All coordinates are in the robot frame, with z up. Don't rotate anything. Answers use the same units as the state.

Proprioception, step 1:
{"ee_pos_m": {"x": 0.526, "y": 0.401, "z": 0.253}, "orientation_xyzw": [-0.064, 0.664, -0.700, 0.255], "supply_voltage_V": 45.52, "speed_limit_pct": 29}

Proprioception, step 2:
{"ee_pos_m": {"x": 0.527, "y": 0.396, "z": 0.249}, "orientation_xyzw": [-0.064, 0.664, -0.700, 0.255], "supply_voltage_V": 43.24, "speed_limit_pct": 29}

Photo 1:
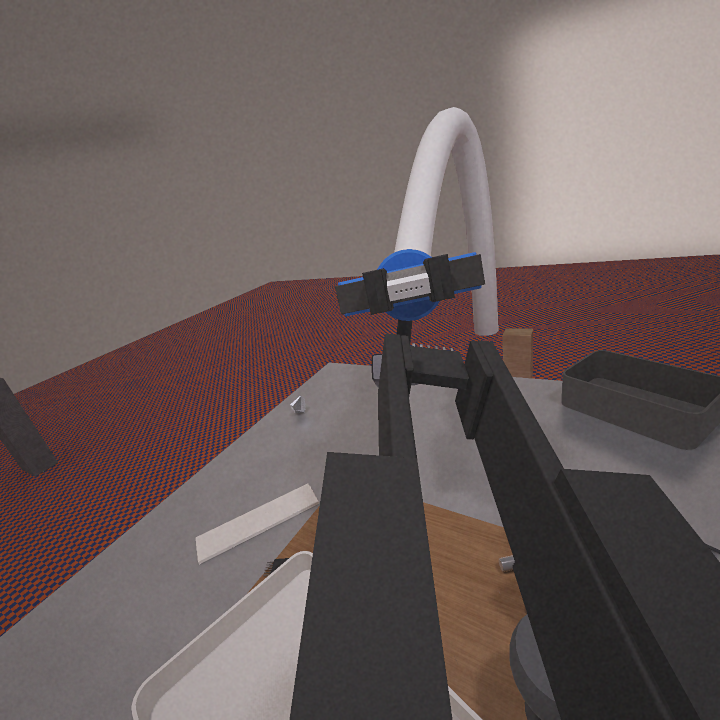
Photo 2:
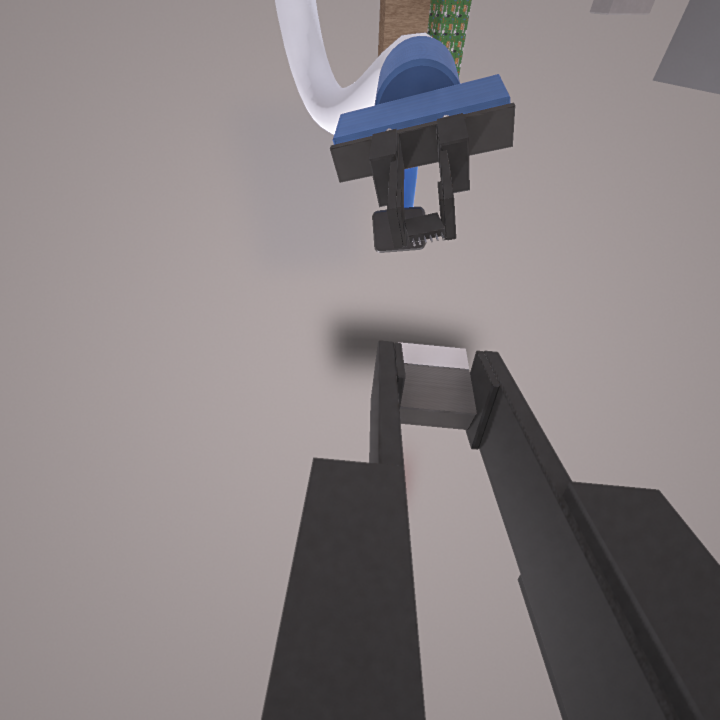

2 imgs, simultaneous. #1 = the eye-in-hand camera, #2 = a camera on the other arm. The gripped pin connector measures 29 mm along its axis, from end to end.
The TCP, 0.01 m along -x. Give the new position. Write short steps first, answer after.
Now at {"x": 0.527, "y": 0.396, "z": 0.249}
Move by {"x": -0.010, "y": 0.000, "z": 0.000}
x: 0.527 - 0.010 = 0.517
y: 0.396 + 0.000 = 0.396
z: 0.249 + 0.000 = 0.249
Answer: {"x": 0.517, "y": 0.396, "z": 0.249}
